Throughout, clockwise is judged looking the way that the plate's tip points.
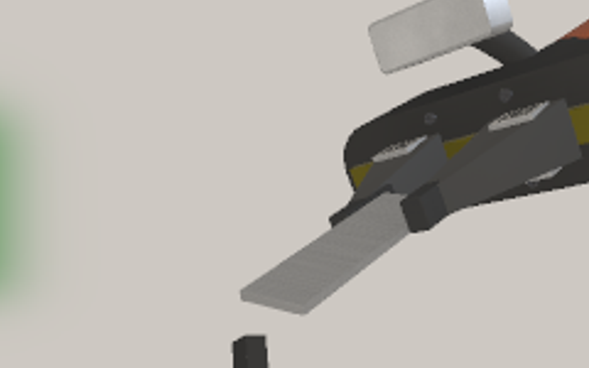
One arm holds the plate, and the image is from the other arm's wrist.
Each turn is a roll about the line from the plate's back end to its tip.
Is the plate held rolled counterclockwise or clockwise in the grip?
Counterclockwise
